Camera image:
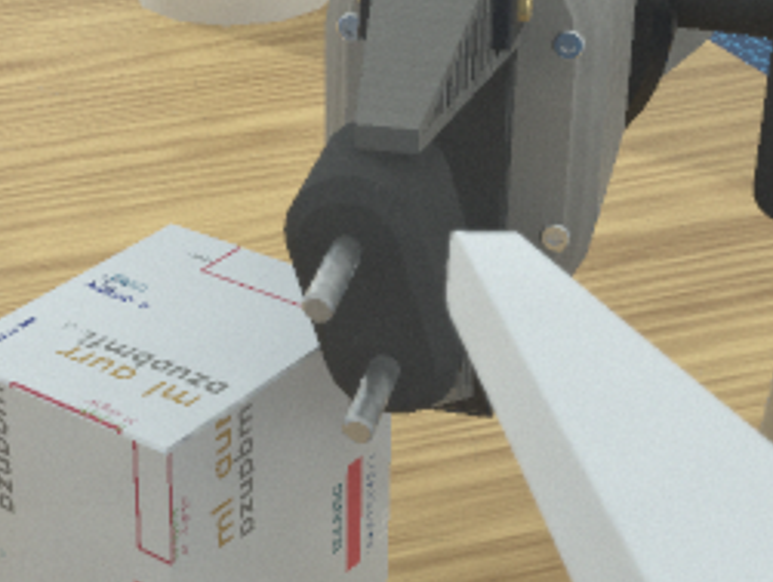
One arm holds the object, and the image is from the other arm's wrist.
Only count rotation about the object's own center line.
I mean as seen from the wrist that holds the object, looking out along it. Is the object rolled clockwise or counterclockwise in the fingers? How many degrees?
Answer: 17° clockwise

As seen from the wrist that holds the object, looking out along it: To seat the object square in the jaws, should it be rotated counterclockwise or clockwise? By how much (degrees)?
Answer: 17° counterclockwise

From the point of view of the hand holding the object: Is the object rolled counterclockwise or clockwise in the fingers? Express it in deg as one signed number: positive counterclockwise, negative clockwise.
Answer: -17

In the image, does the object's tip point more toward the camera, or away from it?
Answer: toward
